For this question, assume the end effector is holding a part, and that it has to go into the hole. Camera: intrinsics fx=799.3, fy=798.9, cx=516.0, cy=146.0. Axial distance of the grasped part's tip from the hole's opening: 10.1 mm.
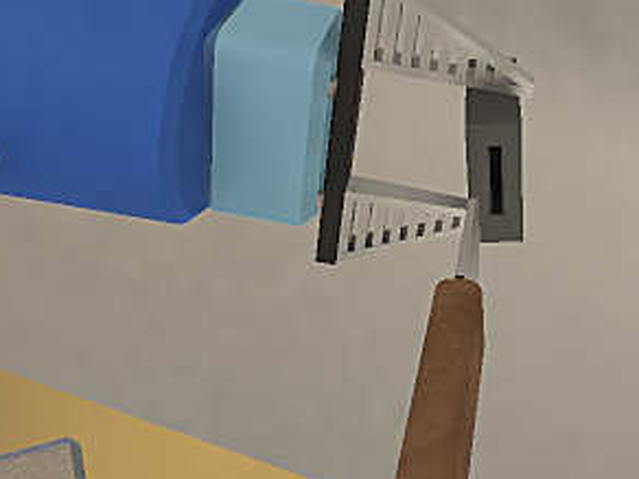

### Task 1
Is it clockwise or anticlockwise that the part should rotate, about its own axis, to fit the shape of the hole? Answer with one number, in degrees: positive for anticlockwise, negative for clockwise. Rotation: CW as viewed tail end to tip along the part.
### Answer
0.0
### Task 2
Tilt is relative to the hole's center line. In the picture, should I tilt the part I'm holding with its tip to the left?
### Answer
Yes
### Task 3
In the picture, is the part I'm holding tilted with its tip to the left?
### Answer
No
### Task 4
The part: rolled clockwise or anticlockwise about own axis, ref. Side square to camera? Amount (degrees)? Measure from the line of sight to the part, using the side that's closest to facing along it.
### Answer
9.5 deg anticlockwise
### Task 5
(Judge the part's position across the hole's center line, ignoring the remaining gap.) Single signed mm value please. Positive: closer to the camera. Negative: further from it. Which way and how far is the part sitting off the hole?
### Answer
-2
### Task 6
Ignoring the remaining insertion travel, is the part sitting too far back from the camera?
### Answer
Yes.
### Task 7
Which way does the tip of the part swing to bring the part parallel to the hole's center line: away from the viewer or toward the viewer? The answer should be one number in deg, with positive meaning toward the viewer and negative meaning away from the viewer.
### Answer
0.3
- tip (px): (477, 213)
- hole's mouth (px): (496, 182)
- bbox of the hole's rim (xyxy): [489, 147, 502, 215]
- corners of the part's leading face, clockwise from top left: (474, 197), (478, 197), (479, 230), (476, 229)
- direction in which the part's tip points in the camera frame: [0.05, -0.52, 0.85]
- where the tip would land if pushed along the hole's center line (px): (477, 190)
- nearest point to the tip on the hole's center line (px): (497, 205)
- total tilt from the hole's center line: 5.5 deg
